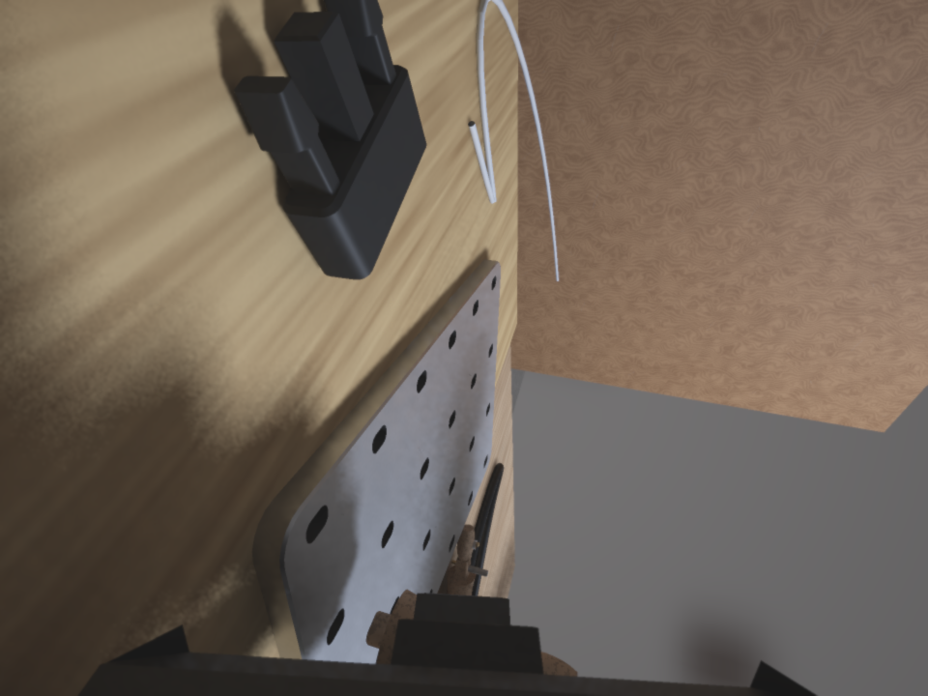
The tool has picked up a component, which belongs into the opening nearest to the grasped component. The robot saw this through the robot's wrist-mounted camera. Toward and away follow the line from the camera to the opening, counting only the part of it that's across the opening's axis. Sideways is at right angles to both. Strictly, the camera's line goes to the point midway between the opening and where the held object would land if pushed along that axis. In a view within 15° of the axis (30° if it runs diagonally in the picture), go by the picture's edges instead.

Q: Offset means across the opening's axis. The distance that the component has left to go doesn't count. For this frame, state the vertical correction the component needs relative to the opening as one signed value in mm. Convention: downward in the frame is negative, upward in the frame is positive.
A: -2 mm
